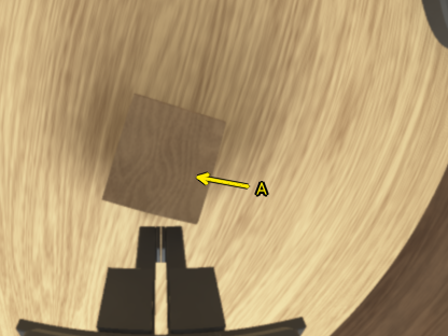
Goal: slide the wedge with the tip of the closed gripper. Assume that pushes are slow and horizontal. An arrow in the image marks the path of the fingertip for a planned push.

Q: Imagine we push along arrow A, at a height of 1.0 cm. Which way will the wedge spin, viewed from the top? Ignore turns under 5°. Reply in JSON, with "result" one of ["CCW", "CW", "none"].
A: {"result": "none"}

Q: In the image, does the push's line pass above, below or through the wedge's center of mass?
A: Through it

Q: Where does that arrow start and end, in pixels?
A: From (247, 186) to (198, 177)
